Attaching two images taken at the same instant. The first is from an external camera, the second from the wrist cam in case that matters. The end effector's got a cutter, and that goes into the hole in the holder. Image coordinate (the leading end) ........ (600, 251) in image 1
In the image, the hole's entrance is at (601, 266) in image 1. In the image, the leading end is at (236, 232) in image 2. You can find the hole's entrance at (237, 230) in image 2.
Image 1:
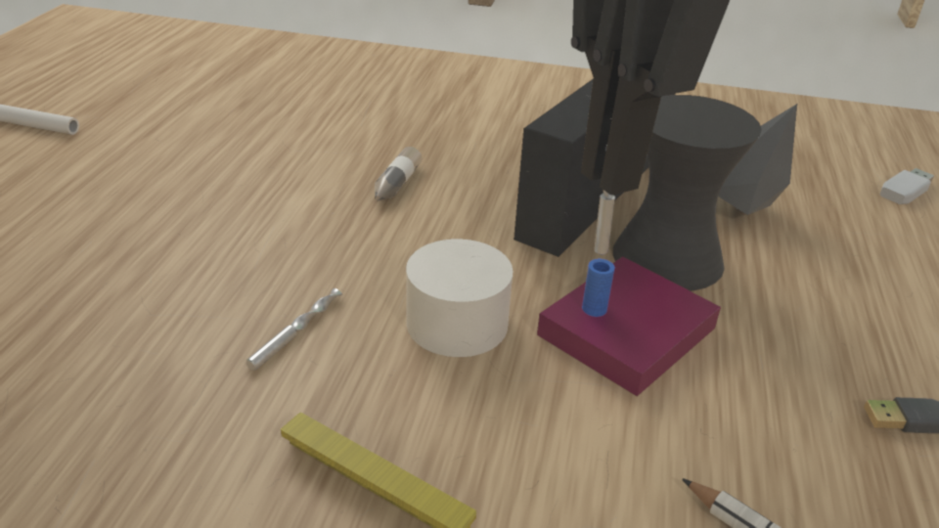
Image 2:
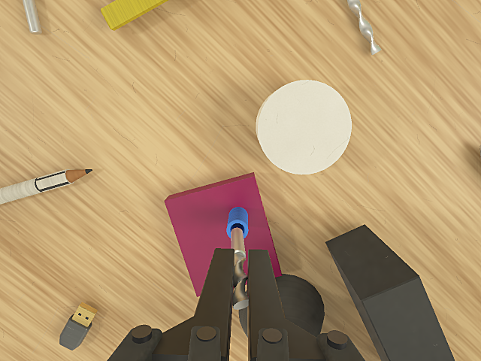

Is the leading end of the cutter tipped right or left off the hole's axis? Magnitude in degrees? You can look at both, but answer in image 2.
3 degrees left
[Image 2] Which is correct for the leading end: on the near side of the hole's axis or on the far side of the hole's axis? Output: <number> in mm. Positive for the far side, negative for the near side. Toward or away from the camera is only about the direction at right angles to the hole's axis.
-1.8
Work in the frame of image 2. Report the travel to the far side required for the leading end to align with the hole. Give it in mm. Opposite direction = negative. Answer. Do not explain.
1.8
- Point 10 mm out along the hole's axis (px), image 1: (604, 247)
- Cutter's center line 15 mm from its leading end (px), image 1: (604, 221)
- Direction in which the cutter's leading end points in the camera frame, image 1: [-0.02, 0.84, 0.54]
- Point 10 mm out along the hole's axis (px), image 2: (236, 237)
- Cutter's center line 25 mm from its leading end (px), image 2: (238, 254)
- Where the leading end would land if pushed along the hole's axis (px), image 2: (237, 227)
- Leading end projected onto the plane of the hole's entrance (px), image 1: (598, 267)
